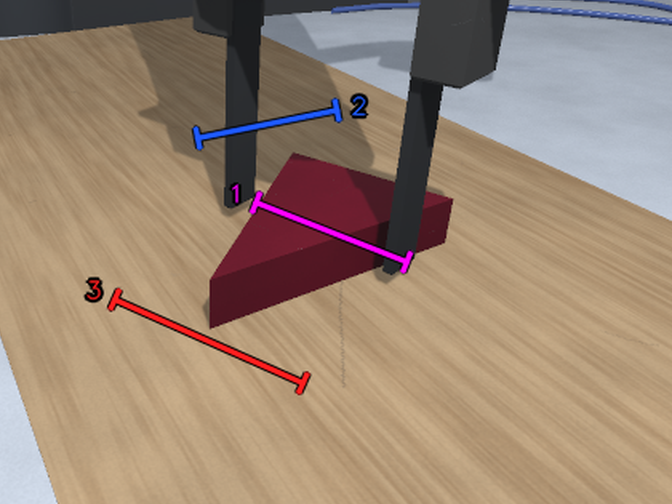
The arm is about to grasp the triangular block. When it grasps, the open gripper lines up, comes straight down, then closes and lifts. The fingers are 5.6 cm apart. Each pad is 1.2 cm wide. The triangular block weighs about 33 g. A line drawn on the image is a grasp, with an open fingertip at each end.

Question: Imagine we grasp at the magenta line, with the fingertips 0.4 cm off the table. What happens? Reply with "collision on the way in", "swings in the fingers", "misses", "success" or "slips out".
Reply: success
